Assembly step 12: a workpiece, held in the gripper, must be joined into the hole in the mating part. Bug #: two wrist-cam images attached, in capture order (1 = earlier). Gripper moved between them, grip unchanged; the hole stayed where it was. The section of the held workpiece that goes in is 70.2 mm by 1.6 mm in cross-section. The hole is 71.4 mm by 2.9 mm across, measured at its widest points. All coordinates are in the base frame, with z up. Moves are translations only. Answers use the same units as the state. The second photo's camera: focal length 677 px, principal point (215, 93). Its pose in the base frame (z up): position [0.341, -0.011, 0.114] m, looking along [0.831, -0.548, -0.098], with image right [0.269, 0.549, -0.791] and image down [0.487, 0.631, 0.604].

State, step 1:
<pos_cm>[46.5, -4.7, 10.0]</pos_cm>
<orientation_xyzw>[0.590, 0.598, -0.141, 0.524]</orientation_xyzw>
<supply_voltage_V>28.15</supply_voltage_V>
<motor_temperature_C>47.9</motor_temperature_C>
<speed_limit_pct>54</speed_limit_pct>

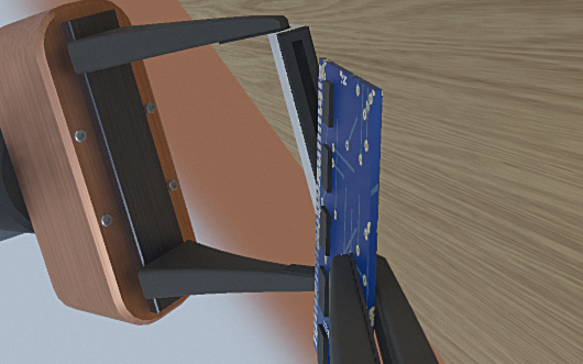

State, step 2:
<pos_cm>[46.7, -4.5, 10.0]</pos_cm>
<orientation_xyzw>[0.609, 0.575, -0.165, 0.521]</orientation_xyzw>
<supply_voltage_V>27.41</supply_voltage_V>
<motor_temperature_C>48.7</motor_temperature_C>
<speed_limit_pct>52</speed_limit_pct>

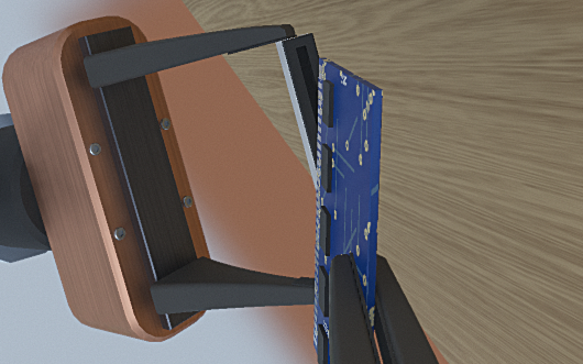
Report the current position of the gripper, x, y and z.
[46.7, -4.5, 10.0]
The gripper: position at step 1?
[46.5, -4.7, 10.0]
